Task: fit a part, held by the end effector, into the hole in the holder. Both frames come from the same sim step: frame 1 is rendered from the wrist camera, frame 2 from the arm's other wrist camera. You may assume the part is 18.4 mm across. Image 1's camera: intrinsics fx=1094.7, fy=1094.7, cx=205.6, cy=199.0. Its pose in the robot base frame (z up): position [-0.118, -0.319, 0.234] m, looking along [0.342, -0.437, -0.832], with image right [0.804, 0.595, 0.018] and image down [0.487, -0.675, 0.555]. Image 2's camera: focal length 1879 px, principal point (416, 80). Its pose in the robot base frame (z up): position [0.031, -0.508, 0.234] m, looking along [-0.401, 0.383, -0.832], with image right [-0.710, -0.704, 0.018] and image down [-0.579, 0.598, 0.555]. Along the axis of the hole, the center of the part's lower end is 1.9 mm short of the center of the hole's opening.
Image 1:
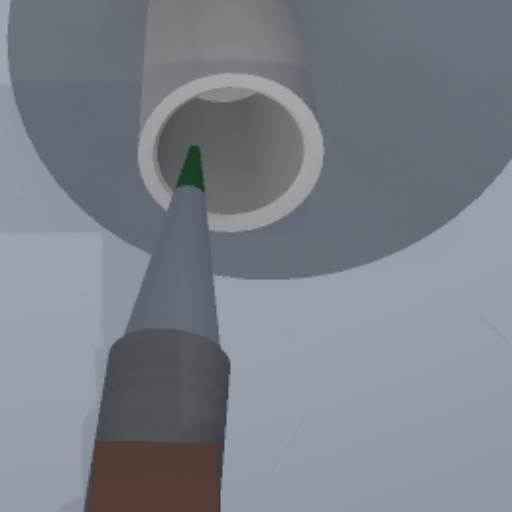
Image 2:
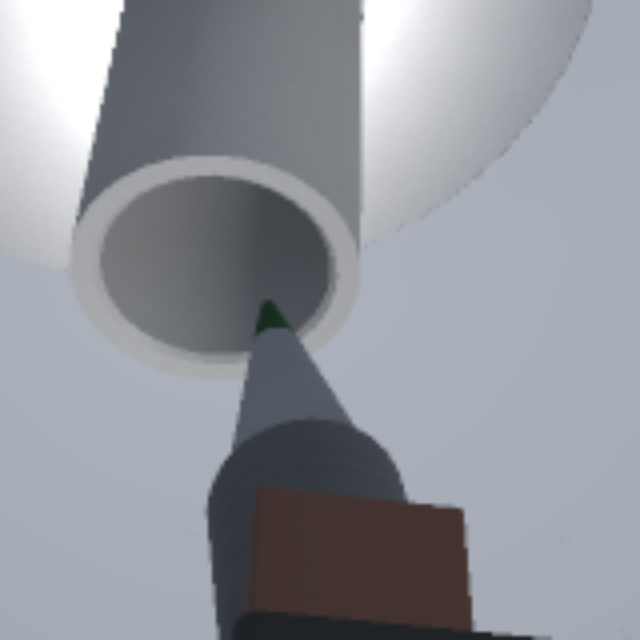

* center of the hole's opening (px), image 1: (230, 156)
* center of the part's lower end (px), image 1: (194, 148)
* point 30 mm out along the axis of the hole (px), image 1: (238, 256)
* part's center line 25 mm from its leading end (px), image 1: (181, 262)
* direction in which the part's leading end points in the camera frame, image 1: [0.08, -0.76, 0.64]
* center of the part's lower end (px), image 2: (268, 307)
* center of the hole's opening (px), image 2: (215, 272)
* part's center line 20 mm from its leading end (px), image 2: (283, 388)
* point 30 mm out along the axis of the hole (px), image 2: (194, 462)
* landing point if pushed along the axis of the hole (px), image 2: (269, 296)
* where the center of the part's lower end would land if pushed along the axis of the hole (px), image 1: (194, 143)

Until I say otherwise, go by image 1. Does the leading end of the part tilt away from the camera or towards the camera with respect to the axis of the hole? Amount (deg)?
16° towards

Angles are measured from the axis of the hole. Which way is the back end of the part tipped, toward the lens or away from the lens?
Away from the lens

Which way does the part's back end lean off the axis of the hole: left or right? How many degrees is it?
6° left

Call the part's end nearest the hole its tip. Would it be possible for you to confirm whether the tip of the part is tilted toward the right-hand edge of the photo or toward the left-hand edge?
It is tilted toward the right-hand edge.

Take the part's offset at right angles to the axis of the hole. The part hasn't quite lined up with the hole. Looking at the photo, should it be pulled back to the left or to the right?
It should be pulled back to the right.

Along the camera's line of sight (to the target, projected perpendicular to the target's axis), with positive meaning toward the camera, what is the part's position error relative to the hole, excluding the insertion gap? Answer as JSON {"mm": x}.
{"mm": 3.1}

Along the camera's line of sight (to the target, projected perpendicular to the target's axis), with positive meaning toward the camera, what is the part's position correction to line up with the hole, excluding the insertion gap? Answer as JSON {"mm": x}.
{"mm": -3.1}
